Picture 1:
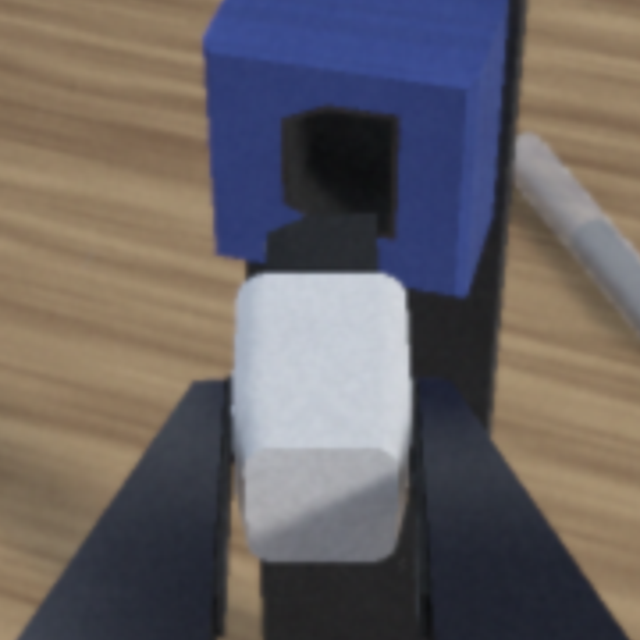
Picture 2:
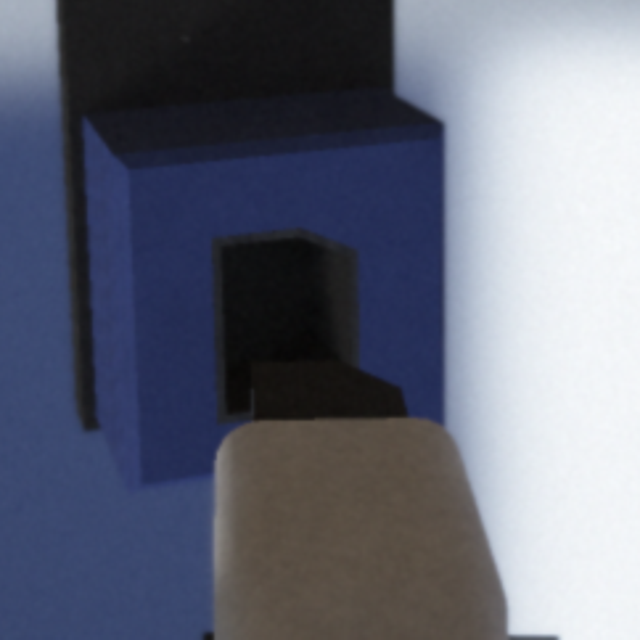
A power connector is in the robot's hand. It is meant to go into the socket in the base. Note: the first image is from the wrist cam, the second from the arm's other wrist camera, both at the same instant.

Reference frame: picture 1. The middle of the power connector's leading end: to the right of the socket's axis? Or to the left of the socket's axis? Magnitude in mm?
2.1 mm right
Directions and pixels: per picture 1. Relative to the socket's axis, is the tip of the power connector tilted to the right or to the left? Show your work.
Tip at (321, 271)
30 mm back along its center line: (321, 504)
If it were straight, that would be at (224, 504)
The difference has a component of 88.6 px to the right
At about 12.33 px/mm, that's 88.6 / 12.33 = 7.2 mm
Its tail end leans asin(7.2 / 30) = 14° that way, so its tip points to the left
Answer: Left
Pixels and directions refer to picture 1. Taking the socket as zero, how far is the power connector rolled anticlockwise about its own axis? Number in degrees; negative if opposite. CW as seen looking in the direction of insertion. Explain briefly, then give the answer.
Across its tip, its midline runs from (267, 271) to (375, 270)
Matched to the socket, that would run from (267, 271) to (375, 270)
So it's rolled about 0°
Answer: 0
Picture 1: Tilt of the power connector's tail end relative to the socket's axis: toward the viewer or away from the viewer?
Toward
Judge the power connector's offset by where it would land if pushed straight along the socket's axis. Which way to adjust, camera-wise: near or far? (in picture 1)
Far.
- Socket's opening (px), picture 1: (339, 170)
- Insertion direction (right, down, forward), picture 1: [0.30, -0.69, 0.66]
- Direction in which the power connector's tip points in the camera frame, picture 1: [0.04, -0.69, 0.72]
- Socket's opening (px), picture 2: (287, 322)
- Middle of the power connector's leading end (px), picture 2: (326, 451)
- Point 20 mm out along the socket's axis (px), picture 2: (381, 436)
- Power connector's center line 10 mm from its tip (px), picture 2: (338, 537)
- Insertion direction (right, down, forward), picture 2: [-0.25, -0.16, 0.95]
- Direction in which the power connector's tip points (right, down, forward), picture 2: [0.01, -0.21, 0.98]
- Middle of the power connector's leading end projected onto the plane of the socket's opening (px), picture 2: (253, 350)
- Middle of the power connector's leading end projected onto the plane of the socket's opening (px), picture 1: (367, 159)
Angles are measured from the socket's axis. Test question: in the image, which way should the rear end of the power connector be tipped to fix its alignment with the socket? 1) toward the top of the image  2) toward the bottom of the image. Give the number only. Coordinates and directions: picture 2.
1
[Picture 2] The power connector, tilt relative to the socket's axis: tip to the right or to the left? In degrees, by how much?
15 degrees right
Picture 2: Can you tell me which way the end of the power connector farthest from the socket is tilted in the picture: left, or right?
Left
